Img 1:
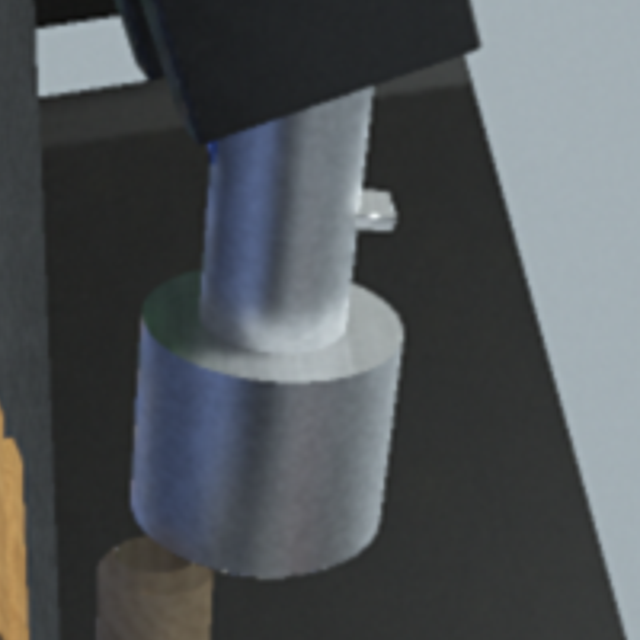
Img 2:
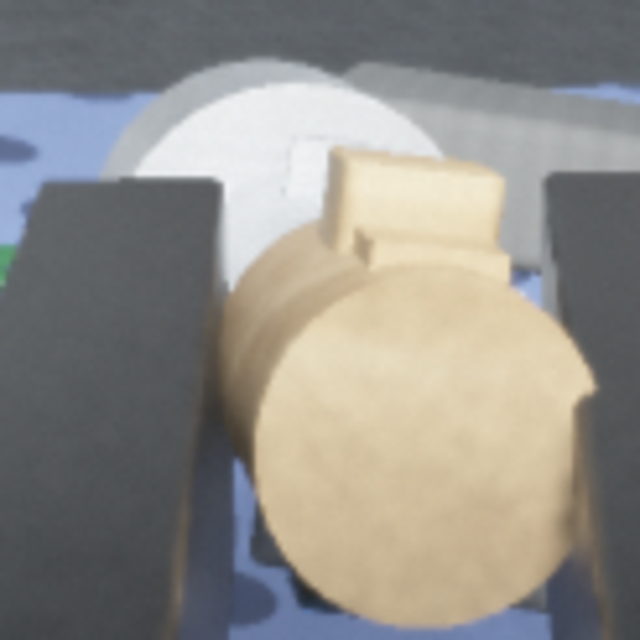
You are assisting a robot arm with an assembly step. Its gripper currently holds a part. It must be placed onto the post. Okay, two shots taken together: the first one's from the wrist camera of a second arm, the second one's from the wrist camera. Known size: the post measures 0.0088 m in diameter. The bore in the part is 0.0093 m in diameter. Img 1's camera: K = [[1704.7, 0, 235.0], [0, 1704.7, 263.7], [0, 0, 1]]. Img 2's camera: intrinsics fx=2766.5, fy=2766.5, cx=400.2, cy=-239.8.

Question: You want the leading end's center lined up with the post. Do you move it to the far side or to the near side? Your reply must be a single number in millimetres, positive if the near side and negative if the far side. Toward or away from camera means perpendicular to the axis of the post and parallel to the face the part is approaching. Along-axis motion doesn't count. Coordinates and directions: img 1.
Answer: 6

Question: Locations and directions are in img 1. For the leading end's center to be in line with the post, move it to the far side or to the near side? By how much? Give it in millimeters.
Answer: near side, 6 mm

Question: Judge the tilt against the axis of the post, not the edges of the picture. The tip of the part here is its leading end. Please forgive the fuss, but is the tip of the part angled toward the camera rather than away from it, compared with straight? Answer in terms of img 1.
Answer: No

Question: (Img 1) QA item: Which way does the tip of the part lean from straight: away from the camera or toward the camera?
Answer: The tip leans 8° away from the camera.
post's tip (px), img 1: (156,554)
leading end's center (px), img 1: (255,506)
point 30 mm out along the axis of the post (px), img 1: (170,172)
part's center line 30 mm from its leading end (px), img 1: (287,155)
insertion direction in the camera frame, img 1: [-0.05, 0.96, 0.28]
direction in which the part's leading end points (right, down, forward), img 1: [-0.07, 0.91, 0.41]
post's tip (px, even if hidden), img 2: (341,374)
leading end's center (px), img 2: (260,231)
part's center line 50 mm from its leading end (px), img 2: (393,401)
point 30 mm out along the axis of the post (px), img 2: (335,495)
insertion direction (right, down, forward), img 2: [-0.01, 0.03, 1.00]
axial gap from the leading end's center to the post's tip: 2 mm
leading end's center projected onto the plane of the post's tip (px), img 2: (261,227)
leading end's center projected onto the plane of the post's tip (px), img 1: (254,524)

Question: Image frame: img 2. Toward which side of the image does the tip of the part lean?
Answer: Left

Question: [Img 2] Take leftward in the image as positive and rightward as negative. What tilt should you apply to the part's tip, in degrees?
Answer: -8°
